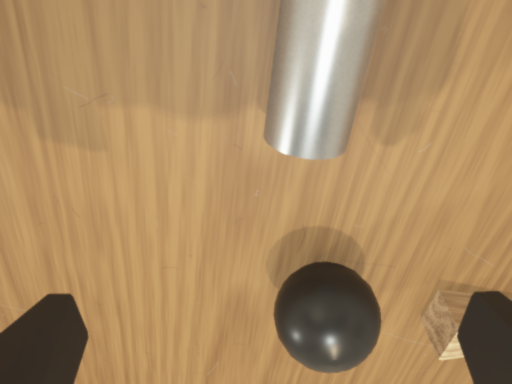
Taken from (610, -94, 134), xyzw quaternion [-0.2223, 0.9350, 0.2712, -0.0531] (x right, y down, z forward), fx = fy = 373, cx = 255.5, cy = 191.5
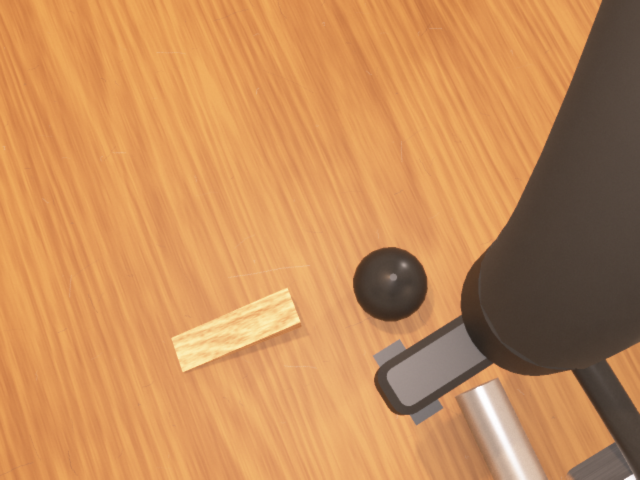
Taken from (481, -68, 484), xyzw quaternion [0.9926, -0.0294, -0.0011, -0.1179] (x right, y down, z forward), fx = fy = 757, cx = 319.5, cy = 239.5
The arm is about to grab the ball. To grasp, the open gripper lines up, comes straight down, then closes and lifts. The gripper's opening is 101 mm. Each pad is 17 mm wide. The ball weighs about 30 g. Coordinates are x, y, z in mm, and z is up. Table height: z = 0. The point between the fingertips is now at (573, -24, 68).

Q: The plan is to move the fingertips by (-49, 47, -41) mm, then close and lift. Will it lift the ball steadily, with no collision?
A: Yes

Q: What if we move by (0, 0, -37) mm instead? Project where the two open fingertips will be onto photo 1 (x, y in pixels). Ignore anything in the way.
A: (125, 229) and (415, 225)
